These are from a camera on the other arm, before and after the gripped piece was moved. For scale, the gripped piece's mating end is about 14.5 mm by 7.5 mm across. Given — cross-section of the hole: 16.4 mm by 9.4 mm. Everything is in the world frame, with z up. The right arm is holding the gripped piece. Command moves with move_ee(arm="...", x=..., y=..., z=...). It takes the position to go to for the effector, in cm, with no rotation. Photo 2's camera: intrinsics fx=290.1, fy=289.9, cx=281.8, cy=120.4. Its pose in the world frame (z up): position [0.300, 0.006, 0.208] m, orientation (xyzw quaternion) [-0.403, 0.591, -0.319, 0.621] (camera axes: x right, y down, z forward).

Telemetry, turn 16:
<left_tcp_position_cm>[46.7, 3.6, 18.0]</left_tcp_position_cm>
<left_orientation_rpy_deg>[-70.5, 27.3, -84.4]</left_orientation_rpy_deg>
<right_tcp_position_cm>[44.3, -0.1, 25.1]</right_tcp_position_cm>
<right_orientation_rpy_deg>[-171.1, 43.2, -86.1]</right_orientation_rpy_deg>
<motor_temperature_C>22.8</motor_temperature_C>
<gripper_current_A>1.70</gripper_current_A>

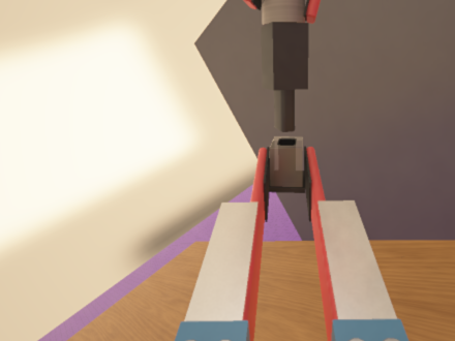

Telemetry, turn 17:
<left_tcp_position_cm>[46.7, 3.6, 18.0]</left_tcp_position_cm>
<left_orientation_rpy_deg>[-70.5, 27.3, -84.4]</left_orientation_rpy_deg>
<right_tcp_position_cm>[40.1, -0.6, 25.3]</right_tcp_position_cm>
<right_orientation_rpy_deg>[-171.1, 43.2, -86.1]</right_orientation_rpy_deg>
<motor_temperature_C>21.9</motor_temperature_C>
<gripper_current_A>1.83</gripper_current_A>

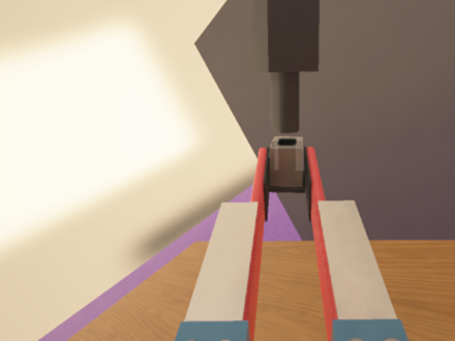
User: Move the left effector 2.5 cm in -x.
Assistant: move_ee(arm="left", x=44.2, y=3.6, z=18.0)
